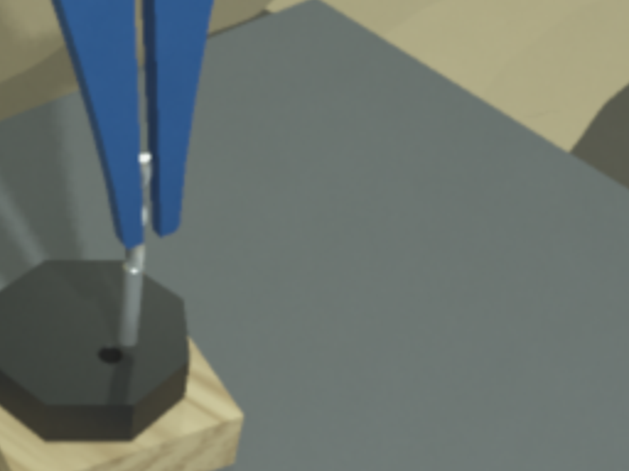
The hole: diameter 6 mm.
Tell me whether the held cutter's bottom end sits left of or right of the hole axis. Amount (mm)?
Right, 4 mm

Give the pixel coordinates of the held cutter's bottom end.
[127, 341]

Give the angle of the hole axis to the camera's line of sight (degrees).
42.7°

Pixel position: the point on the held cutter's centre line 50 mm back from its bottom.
[140, 176]

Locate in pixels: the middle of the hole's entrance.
[110, 354]

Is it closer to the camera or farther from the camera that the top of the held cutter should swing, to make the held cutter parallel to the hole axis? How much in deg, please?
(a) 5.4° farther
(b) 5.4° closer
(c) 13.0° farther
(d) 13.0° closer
b

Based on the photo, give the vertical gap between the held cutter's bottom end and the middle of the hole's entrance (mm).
2 mm

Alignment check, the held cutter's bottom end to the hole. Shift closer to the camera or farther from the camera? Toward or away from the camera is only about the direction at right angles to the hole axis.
Closer

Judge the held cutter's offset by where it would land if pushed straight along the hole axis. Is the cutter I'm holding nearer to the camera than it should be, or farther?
It's farther than it should be.

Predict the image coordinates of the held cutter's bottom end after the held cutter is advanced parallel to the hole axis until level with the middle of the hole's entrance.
[126, 347]
